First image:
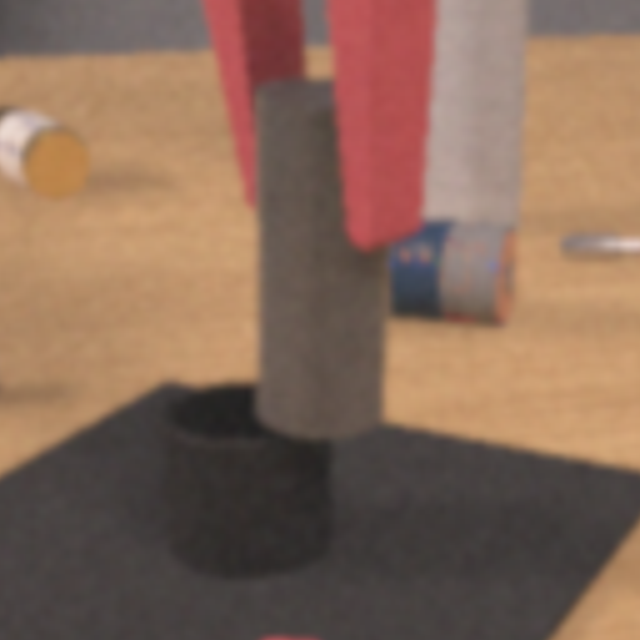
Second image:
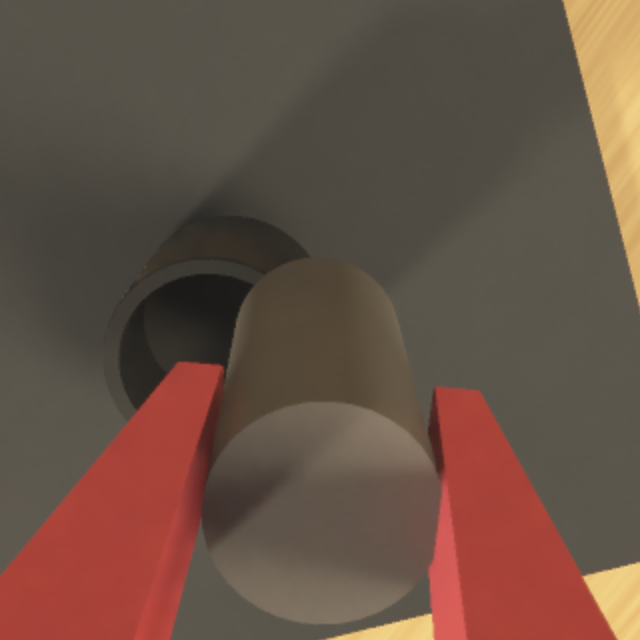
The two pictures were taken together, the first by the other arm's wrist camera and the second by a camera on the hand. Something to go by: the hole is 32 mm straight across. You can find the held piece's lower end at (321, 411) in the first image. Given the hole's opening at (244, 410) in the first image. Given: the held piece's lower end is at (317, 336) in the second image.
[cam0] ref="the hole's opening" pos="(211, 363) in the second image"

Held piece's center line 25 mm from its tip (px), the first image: (323, 298)
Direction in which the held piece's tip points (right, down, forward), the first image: [-0.05, 0.87, 0.49]
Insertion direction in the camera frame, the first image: [0.00, 0.89, 0.46]
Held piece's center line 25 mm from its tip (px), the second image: (318, 389)
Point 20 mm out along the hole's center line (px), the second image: (194, 408)
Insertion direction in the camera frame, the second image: [0.06, -0.28, 0.96]
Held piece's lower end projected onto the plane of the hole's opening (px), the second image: (317, 331)
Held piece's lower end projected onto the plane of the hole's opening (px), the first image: (321, 424)
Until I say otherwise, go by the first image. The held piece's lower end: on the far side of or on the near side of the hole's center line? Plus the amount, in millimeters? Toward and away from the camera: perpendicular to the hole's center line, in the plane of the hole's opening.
Near side, 9.6 mm
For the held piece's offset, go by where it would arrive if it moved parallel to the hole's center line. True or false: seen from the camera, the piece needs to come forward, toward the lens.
False
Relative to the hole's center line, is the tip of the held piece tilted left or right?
Left
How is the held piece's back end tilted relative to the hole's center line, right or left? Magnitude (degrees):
Right, 3 deg
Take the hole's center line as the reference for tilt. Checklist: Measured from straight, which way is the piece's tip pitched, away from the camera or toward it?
The tip is pitched 2° away from the camera.
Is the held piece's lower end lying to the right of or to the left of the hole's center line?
Right
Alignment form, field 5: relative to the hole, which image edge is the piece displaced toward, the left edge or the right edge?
Right edge
